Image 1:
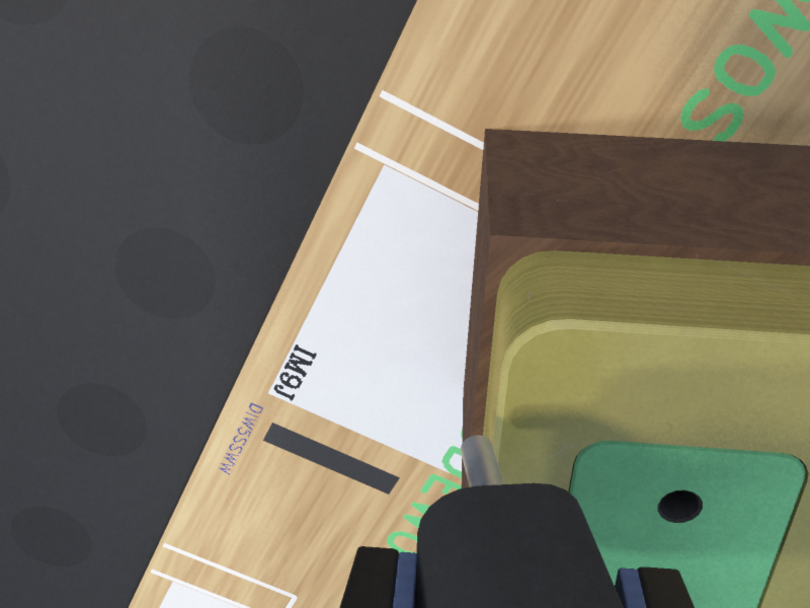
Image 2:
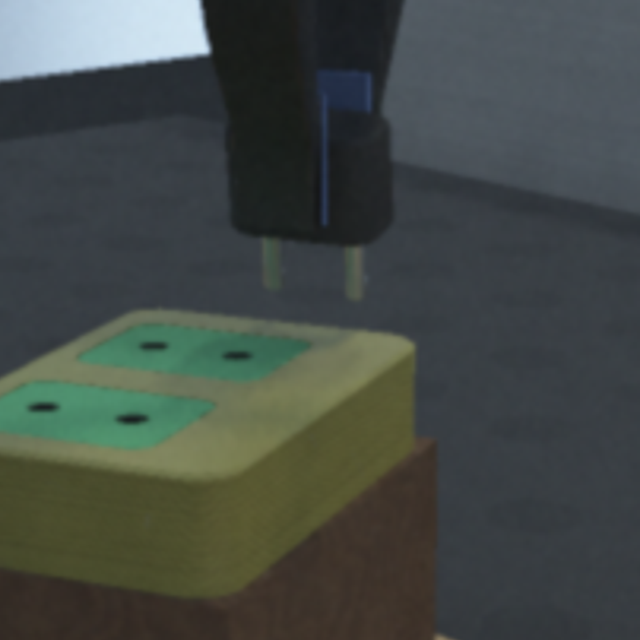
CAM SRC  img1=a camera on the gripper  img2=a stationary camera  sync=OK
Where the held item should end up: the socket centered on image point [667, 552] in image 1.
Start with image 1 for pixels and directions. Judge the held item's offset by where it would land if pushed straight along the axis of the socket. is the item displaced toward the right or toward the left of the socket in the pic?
toward the left

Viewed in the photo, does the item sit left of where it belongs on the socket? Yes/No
Yes

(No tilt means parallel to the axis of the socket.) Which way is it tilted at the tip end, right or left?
left

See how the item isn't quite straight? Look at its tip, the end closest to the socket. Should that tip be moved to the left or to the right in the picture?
Right

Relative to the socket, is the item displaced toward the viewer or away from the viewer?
Toward the viewer

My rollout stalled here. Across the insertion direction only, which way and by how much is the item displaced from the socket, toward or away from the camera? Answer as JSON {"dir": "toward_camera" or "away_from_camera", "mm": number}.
{"dir": "toward_camera", "mm": 21.1}

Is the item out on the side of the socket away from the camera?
No
